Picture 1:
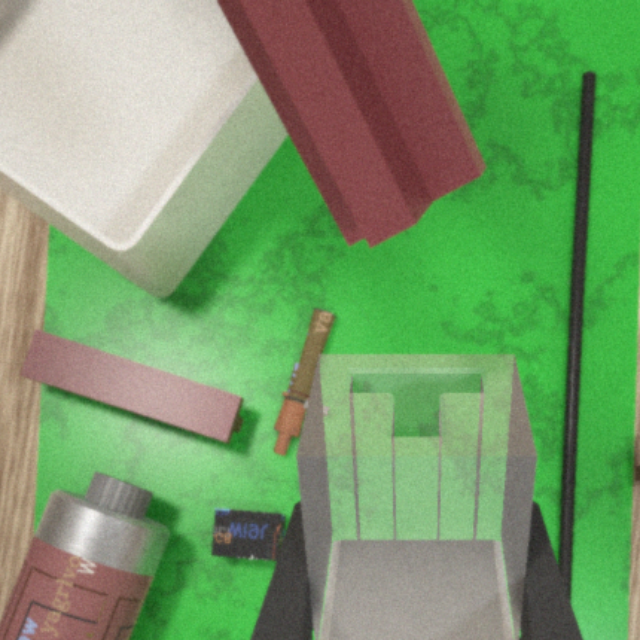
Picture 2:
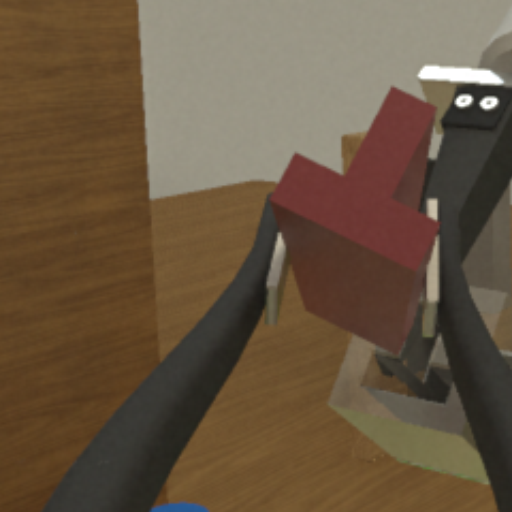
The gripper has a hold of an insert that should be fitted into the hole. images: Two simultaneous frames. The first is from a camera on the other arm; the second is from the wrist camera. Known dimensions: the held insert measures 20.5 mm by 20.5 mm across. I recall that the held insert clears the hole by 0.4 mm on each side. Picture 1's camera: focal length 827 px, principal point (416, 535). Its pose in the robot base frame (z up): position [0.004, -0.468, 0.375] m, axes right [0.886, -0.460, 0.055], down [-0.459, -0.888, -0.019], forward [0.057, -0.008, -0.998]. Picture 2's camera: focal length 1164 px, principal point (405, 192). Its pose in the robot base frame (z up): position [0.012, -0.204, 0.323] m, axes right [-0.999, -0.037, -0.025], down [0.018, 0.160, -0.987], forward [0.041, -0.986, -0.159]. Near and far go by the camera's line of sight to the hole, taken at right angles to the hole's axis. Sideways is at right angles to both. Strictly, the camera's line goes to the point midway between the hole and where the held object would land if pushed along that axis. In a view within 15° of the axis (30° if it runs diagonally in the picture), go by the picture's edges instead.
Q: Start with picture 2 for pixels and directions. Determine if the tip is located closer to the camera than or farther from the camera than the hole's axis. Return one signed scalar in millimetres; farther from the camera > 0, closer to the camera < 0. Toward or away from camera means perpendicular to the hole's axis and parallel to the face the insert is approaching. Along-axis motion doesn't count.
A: 0.1
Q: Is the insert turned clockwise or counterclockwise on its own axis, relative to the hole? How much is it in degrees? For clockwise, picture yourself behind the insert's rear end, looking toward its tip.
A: clockwise, 9°
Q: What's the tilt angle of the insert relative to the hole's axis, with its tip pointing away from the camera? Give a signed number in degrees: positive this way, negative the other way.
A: 28
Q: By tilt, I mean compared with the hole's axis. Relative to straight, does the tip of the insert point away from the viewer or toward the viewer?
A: away
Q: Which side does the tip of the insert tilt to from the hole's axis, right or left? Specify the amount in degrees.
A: left, 7°
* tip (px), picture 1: (408, 217)
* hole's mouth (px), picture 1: (416, 399)
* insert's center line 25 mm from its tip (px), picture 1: (309, 19)
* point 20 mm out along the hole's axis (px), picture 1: (416, 270)
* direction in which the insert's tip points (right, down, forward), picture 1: [0.46, 0.78, 0.41]
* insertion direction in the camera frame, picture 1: [0.00, 0.80, 0.60]
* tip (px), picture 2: (374, 287)
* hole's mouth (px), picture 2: (416, 348)
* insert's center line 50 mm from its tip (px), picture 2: (376, 233)
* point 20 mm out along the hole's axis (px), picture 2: (381, 311)
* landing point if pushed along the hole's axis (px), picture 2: (424, 340)
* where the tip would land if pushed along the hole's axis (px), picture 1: (409, 406)
